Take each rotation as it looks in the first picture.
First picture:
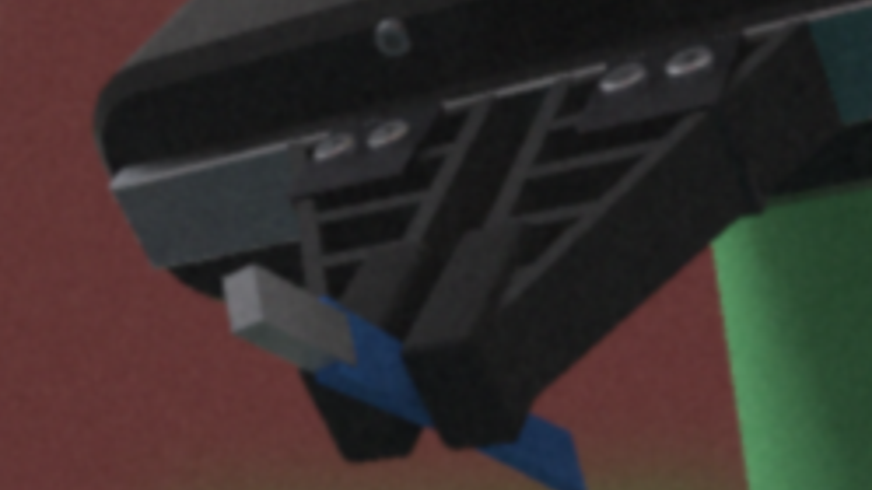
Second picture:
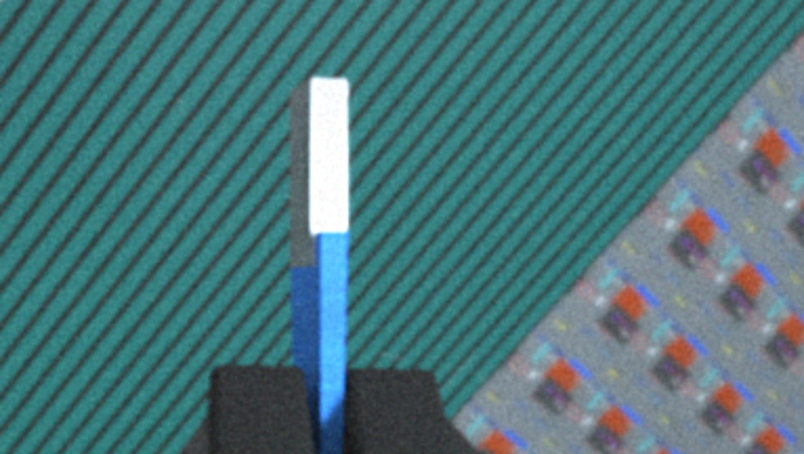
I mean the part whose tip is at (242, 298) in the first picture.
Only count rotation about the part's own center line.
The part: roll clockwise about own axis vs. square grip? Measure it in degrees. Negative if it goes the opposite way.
-13
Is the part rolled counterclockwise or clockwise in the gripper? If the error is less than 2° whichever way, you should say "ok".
Counterclockwise
